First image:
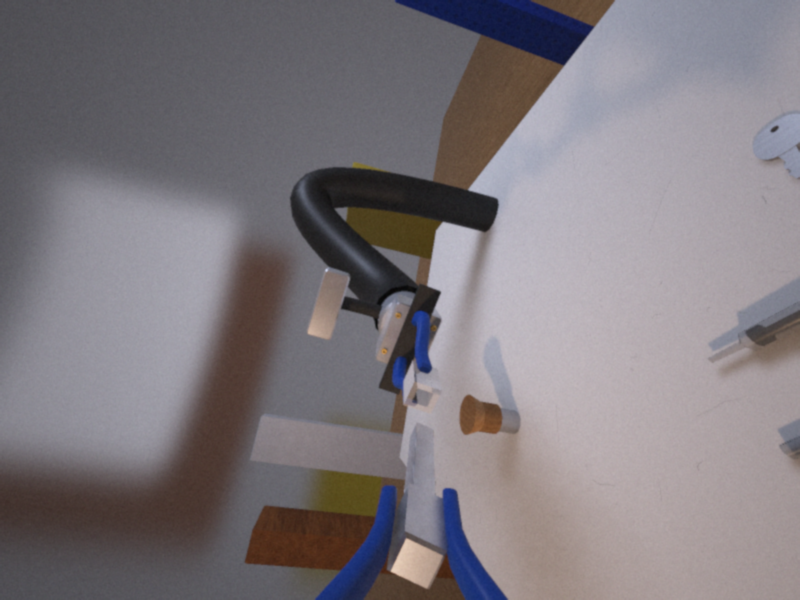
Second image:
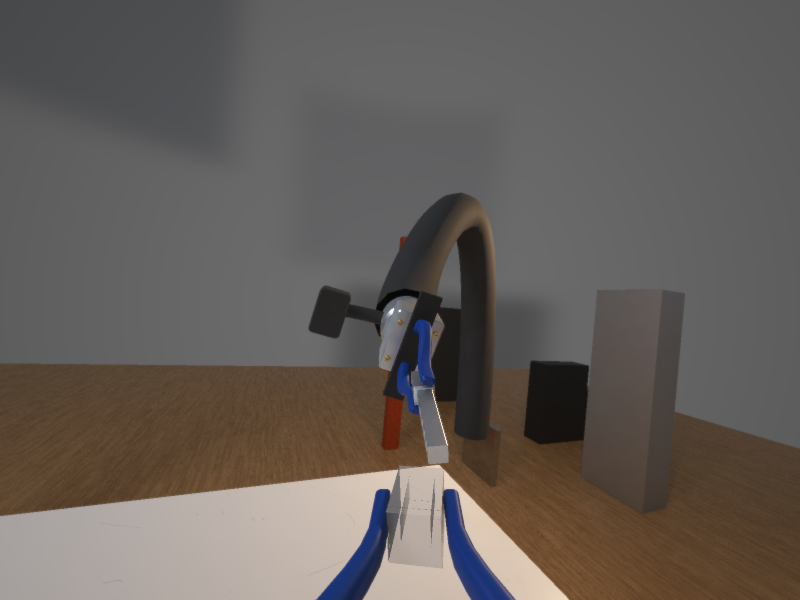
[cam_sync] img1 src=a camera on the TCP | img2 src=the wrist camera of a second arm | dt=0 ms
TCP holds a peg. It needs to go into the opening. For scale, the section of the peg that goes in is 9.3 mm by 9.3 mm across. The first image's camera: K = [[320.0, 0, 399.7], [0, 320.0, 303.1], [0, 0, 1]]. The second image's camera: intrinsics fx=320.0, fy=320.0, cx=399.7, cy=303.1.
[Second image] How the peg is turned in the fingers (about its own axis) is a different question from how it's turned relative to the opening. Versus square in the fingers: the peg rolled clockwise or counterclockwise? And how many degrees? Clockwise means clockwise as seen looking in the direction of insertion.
24 deg clockwise
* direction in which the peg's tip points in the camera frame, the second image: [0.04, 0.23, -0.97]
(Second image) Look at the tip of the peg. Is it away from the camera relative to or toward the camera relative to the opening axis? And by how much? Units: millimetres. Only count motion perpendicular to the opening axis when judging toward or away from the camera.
1.0 mm toward
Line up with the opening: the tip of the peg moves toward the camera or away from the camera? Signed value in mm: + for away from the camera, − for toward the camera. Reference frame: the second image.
+1.0
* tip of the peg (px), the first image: (421, 433)
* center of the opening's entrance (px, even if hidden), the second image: (421, 488)
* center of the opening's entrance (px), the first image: (422, 397)
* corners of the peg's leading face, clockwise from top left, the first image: (416, 421), (433, 429), (426, 445), (409, 437)
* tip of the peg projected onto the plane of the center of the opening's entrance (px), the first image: (418, 404)
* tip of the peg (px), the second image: (438, 454)
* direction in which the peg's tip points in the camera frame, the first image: [0.08, -0.08, 0.99]
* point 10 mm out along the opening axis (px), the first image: (423, 408)
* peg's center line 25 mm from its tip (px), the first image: (420, 461)
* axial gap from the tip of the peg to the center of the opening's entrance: 23.8 mm
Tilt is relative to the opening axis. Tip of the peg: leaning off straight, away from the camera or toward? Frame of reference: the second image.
Away
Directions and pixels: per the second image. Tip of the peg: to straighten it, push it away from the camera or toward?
Toward
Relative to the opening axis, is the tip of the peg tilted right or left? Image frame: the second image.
right
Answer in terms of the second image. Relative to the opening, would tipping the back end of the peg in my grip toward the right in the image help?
Yes
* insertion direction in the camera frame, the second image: [-0.16, 0.07, -0.98]
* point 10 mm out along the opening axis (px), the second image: (424, 472)
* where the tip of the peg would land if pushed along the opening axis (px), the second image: (435, 488)
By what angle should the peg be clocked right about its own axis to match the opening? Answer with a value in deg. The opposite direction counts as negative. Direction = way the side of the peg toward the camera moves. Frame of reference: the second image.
+1
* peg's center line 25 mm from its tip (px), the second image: (430, 422)
